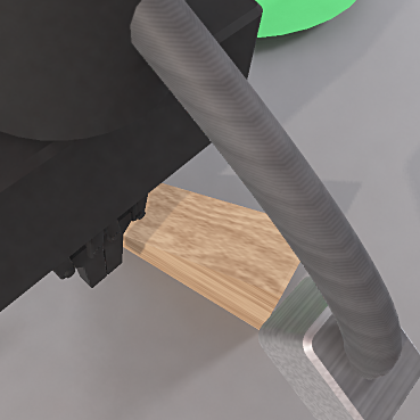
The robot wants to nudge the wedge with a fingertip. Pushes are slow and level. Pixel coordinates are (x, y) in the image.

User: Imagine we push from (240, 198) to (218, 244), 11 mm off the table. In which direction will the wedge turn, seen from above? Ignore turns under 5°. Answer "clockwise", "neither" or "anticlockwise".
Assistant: neither
